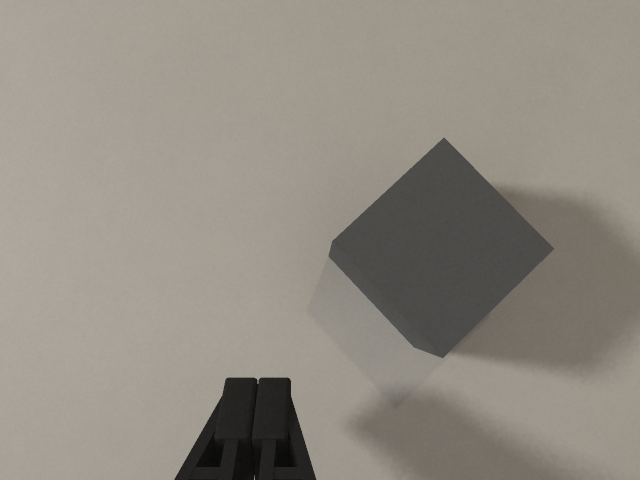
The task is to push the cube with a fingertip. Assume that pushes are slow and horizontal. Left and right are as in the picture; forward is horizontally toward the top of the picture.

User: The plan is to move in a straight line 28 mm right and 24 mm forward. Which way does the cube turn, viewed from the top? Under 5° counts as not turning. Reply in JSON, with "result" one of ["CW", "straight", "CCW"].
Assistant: {"result": "straight"}

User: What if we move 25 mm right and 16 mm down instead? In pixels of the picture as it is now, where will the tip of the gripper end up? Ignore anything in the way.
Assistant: (374, 388)

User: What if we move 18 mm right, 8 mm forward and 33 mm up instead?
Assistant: (360, 378)
